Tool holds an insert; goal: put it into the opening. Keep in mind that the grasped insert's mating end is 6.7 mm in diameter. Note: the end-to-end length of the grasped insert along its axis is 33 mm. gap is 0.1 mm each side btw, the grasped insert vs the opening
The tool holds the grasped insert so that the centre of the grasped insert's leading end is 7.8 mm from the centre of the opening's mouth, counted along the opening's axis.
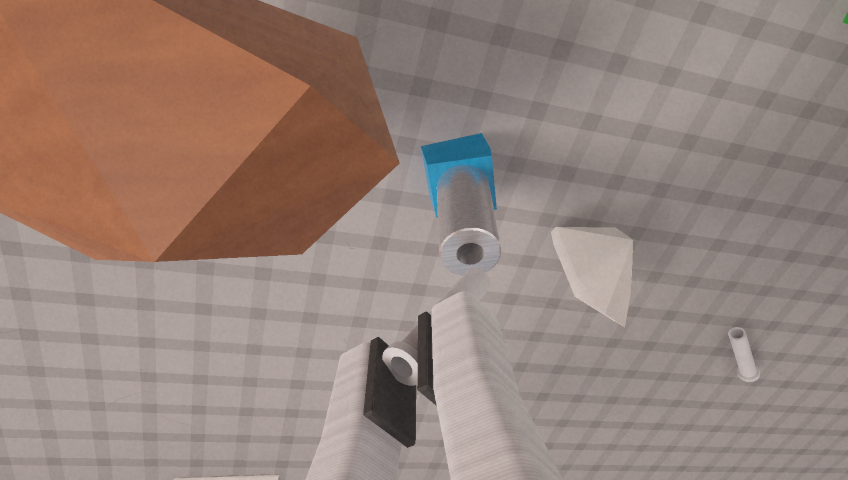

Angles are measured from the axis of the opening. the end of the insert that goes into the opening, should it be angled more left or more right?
left

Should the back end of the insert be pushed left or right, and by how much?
Right, 30°

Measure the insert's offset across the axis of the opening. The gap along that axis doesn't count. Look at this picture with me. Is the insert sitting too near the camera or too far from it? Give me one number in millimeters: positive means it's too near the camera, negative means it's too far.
-1.8 mm

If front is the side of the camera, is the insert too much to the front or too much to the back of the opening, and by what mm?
Too much to the back, 1.8 mm.

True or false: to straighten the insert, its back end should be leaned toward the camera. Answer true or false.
false

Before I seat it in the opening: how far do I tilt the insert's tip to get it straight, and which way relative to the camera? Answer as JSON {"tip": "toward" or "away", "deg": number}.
{"tip": "toward", "deg": 10}

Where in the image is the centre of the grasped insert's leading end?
[477, 280]

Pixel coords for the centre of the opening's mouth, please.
[470, 253]

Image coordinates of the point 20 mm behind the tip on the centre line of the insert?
[435, 328]

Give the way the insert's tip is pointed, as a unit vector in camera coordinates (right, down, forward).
[0.52, -0.46, 0.72]

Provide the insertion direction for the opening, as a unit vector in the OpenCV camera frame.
[0.00, -0.61, 0.79]

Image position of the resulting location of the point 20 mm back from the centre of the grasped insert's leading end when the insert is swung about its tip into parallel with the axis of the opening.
[485, 344]

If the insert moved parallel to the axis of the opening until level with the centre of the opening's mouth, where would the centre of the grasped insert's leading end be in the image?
[475, 259]
